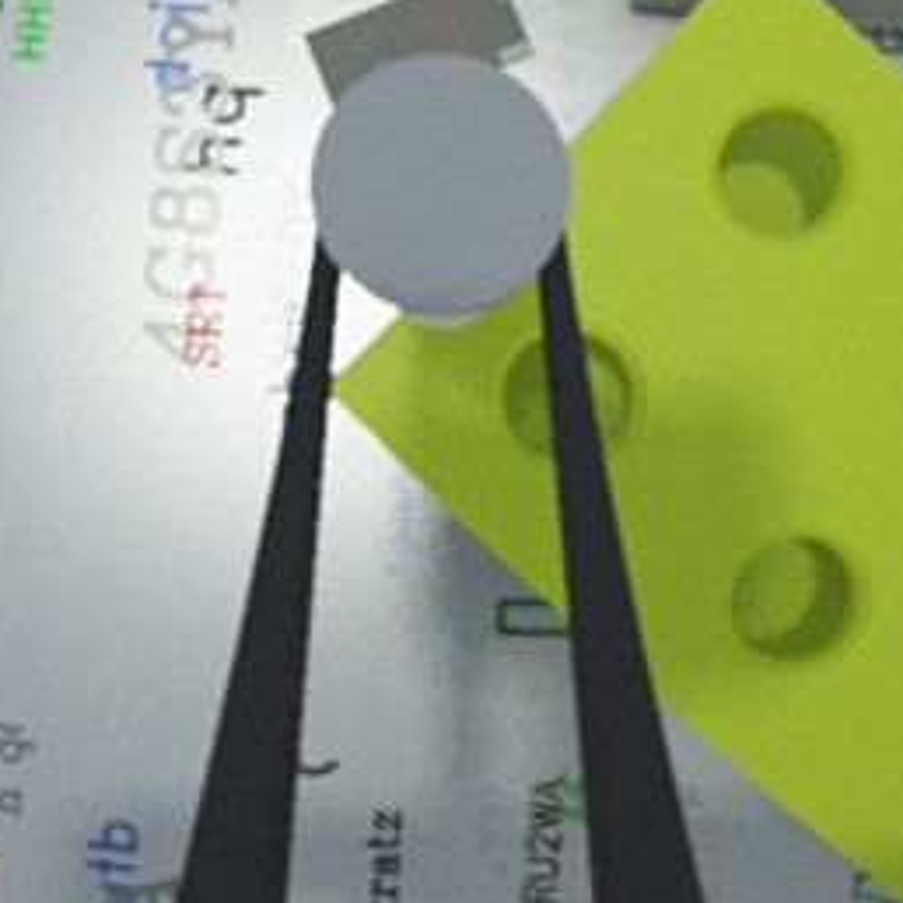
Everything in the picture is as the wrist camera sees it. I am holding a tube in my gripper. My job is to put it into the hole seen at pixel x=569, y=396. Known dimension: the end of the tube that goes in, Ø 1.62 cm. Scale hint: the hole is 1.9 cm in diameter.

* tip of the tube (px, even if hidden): (439, 272)
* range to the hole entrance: 23.6 cm

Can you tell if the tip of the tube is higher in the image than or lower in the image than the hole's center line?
higher
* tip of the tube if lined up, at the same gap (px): (571, 396)

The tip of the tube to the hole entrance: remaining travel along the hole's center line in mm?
Can't tell exactly when looking along the axis: probably 0 to 17 mm. A side view would help.
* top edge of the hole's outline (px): (569, 330)
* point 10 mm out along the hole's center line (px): (575, 397)
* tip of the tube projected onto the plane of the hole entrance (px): (439, 273)
